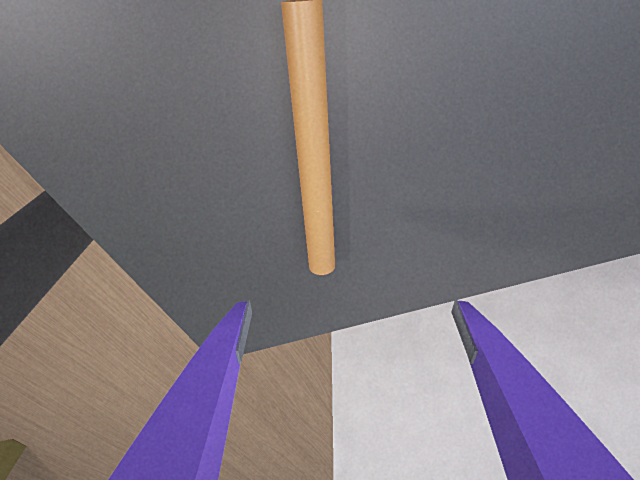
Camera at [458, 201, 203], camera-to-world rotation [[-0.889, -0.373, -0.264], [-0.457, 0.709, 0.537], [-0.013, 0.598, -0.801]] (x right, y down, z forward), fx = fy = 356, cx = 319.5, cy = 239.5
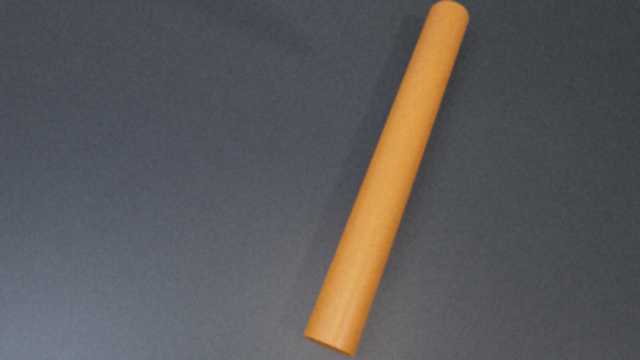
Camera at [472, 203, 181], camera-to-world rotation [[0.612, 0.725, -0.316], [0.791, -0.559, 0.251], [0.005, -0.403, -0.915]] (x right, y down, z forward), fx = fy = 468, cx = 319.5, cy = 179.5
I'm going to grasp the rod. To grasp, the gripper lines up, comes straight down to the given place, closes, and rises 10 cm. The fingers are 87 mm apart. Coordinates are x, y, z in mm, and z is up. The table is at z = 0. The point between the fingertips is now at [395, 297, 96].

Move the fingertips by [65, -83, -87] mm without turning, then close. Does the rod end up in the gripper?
Yes

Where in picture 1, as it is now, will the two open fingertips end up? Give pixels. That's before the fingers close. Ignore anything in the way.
[212, 6] and [404, 2]

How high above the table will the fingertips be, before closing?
10 mm
